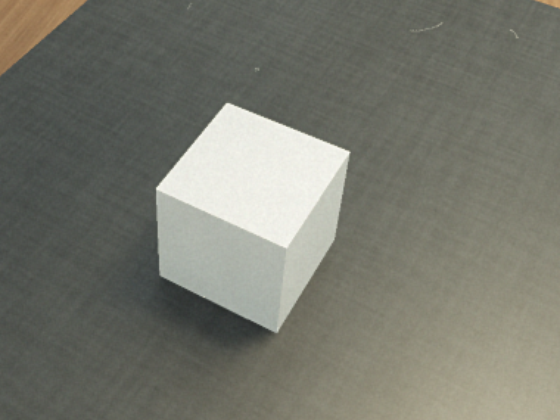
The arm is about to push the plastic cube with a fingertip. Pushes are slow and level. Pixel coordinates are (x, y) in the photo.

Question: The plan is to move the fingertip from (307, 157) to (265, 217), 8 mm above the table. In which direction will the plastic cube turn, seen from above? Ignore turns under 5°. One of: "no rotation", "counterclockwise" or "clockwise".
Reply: no rotation
